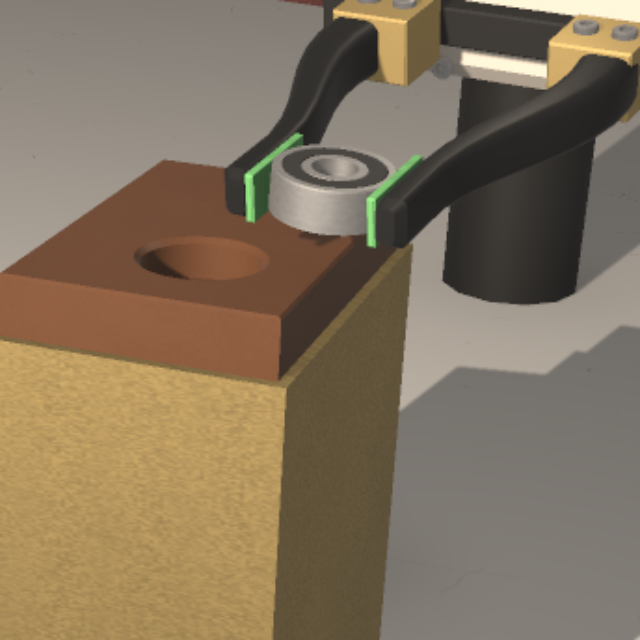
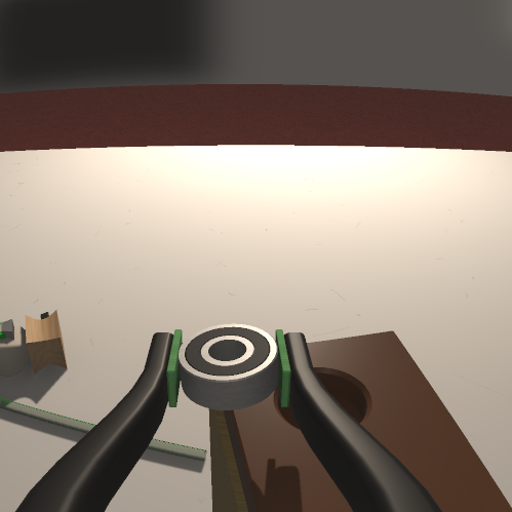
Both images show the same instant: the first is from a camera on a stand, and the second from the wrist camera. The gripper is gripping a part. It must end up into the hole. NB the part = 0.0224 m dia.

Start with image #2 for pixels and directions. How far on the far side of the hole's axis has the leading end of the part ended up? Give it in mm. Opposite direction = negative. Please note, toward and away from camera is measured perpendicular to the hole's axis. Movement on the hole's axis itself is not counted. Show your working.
Image #2: leading end at (230, 378), hole at (323, 399)
Image #1: leading end at (330, 209), hole at (201, 257)
Let g be the gap along the axis, d the offset away from image #2's camera, and s the offset to the right in image #2
s ≈ -22.7 mm
In image #2 it looks 1.7 mm out along the axis: 0.73 g + 0.68 d + 0.08 s = 1.7
In image #1 it looks 9.2 mm out along the axis: 0.95 g - 0.26 d + 0.19 s = 9.2
Solving: g = 12.1 mm, d = -7.8 mm
Answer: -7.8
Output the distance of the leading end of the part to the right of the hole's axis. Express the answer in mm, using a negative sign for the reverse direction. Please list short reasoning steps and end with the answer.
Leading end at (230, 378), hole at (323, 399)
Gap along the axis ≈ 12.2 mm
Pushed straight in, it lands at (230, 415)
Its miss has a component of 91.7 px left
Scale that way ≈ 4.05 px/mm
Offset = 91.7 / 4.05 = 22.6 mm
Answer: -22.6
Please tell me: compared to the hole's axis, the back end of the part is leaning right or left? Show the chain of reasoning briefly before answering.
Leading end at (230, 378)
10 mm back along its center line: (226, 342)
If it were straight, that would be at (230, 344)
The difference has a component of 3.8 px left
At about 4.55 px/mm, that's 3.8 / 4.55 = 0.8 mm
Its back end leans asin(0.8 / 10) = 5° that way, so its leading end points right
Answer: left
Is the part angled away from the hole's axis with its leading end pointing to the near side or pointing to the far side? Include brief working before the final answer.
If it were straight, the part would be seen about 48° from end-on
It's seen about 52° from end-on
Its back end leans 52 - 48 = 4° to the far side, so its leading end points to the near side
Answer: near side
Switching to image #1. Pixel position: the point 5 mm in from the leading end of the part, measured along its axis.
(333, 183)
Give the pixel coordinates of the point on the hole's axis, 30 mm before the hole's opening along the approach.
(206, 96)
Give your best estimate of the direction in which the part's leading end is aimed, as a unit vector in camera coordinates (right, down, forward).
[-0.06, 0.84, 0.54]
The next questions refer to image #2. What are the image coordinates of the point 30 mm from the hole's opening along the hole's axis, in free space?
(336, 301)
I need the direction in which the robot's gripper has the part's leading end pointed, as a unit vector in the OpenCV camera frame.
[0.07, 0.92, 0.38]
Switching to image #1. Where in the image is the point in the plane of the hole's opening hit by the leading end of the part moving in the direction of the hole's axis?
(326, 274)
